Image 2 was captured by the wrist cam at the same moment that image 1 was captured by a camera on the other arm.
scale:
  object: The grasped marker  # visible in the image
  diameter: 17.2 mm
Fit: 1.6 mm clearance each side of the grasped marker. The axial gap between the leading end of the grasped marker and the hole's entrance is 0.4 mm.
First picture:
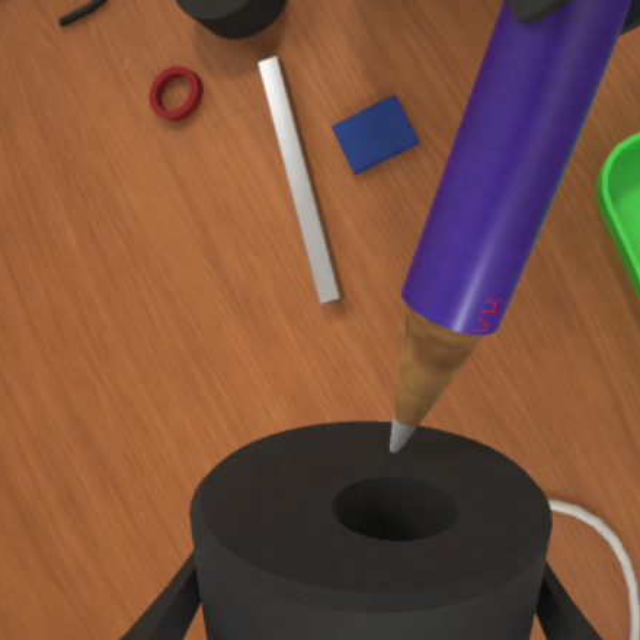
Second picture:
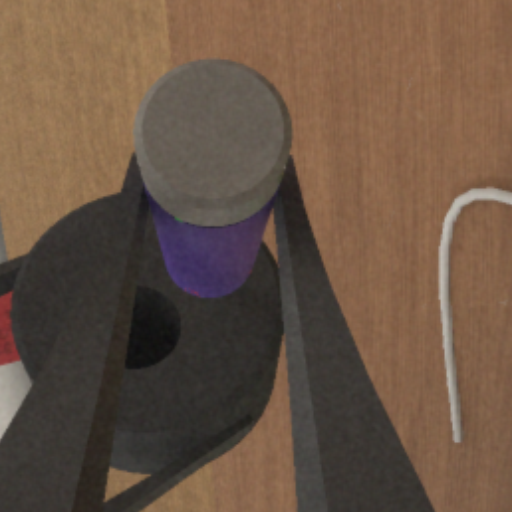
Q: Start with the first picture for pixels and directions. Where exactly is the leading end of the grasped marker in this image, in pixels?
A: (393, 450)

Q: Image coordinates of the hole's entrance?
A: (395, 506)

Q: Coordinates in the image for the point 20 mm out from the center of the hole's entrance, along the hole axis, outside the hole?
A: (400, 389)

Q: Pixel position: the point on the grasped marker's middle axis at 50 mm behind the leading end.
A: (491, 201)

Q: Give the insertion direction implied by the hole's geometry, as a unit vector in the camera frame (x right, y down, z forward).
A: [-0.02, 0.92, 0.38]

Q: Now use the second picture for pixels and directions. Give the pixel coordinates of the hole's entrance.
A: (134, 326)

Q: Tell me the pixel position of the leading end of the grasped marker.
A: (208, 276)

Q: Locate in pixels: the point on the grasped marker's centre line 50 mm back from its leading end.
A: (210, 234)

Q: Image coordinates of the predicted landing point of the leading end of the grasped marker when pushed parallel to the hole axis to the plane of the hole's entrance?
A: (208, 277)

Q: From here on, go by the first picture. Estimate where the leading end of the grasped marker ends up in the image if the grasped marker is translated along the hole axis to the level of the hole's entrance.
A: (393, 452)

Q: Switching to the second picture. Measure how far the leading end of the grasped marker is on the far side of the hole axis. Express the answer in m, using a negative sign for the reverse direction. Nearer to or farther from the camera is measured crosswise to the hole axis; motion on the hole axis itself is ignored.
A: +0.0109

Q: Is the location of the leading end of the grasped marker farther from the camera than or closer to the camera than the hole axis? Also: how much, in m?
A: farther, 0.0109 m

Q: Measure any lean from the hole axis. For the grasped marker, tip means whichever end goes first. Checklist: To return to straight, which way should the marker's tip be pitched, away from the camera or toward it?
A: The tip should be pitched 19° toward the camera.

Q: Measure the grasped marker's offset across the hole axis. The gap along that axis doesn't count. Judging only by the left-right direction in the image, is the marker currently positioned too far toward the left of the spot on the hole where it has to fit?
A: No

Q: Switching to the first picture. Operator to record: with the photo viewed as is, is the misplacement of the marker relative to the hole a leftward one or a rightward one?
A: Leftward
